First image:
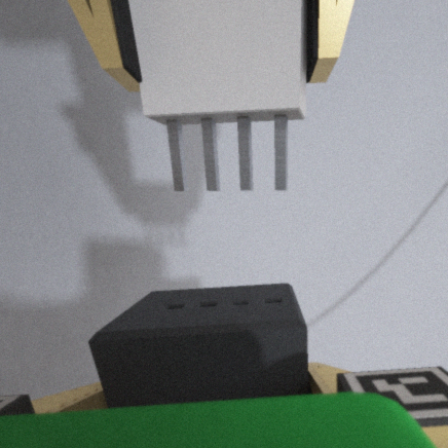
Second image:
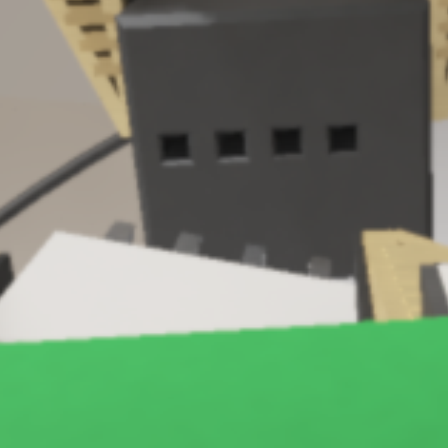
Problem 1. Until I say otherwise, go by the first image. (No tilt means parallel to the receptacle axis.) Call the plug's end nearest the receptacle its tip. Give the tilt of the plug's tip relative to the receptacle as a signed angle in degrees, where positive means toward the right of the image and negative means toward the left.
-3°
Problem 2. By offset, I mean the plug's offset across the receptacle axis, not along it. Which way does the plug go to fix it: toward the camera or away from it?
Toward the camera, 6 mm.
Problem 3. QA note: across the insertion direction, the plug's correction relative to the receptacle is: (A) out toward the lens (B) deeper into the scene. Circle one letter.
A
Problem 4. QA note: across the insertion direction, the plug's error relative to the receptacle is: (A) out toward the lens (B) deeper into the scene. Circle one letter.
B
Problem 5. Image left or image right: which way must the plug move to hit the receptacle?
Image left
